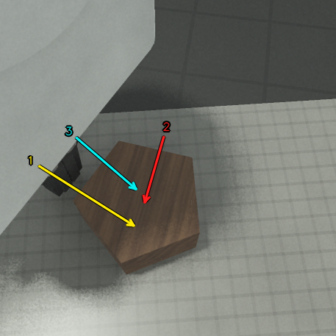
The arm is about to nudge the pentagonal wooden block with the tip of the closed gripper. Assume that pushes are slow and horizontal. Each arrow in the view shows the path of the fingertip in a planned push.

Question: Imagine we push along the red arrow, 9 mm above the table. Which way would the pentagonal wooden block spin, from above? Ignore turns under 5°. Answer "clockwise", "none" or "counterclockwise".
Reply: none
